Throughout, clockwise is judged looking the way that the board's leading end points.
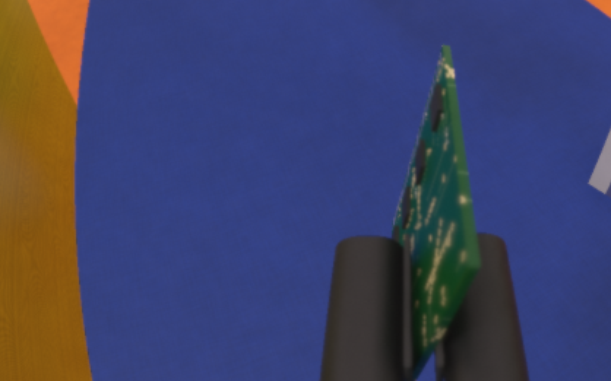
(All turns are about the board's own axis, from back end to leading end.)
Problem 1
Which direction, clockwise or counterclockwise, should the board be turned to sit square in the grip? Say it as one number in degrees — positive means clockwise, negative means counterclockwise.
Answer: -13
